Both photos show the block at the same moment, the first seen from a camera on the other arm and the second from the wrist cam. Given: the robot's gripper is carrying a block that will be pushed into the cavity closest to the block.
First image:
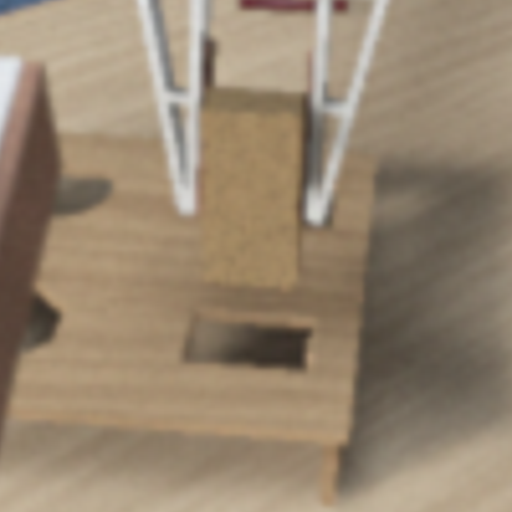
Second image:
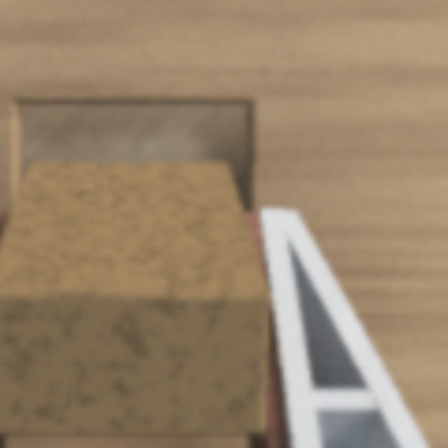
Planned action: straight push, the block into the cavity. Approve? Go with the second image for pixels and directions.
Yes. It's lined up and straight, so push it straight in.
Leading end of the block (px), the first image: (252, 271)
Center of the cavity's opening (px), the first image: (250, 339)
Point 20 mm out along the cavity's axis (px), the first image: (250, 257)
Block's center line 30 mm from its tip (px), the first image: (253, 138)
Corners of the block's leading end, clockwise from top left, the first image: (210, 253), (300, 260), (295, 289), (202, 282)
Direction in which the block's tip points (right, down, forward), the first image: [-0.05, 0.84, 0.55]
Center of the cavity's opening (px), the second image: (133, 179)
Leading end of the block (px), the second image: (128, 212)
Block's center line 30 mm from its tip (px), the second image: (126, 324)
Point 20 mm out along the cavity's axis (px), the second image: (133, 231)
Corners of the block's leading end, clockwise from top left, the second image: (30, 161), (227, 162), (224, 263), (32, 263)
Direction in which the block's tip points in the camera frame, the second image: [0.01, -0.35, 0.94]
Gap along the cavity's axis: 17.5 mm
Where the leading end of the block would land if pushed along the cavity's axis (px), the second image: (128, 169)
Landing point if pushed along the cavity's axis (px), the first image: (251, 342)
